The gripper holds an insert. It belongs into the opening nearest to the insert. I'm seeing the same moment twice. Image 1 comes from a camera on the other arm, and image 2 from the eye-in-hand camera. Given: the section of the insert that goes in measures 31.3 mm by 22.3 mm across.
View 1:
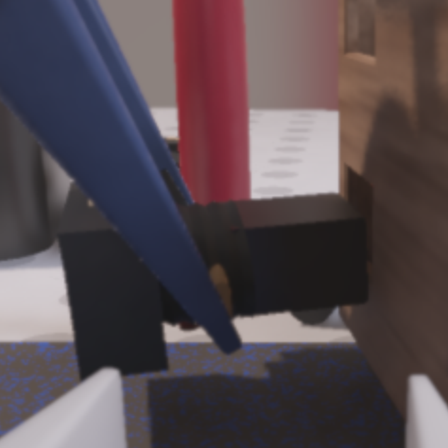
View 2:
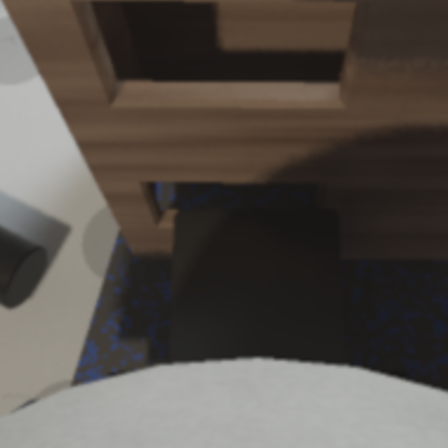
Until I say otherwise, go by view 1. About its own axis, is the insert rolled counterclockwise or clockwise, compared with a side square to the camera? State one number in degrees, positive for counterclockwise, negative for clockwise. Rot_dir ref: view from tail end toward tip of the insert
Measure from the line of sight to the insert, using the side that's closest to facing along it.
-15.8
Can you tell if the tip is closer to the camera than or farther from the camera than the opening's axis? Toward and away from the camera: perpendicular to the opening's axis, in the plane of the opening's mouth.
closer
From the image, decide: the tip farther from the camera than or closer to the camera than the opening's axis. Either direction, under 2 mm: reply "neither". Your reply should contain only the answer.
closer
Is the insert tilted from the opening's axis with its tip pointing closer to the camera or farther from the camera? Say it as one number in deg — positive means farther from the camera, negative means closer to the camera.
0.0
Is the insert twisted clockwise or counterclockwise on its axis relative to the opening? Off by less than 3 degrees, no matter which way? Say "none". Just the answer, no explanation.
none
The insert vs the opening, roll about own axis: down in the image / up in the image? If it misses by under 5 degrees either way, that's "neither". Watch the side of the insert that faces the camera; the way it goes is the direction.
neither
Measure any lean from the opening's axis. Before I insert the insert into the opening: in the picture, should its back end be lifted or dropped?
Lifted
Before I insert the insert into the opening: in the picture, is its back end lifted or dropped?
Dropped
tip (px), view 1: (353, 245)
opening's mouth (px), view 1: (357, 220)
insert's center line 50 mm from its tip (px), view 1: (160, 264)
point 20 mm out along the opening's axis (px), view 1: (282, 223)
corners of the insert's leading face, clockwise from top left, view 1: (339, 193), (366, 218), (369, 300), (343, 268)
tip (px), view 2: (256, 225)
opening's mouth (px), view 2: (235, 207)
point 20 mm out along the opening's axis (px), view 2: (233, 306)
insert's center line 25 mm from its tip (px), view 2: (257, 348)
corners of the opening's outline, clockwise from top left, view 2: (144, 183), (323, 184), (313, 227), (160, 226)
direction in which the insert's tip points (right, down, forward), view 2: [-0.01, -0.95, 0.30]
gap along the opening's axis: 1.8 mm
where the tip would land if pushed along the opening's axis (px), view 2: (256, 216)
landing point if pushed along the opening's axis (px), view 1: (360, 244)
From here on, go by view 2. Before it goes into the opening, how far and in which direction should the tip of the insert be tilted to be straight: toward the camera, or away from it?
2.7° away from the camera
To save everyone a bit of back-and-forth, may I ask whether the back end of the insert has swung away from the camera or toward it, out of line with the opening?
Away
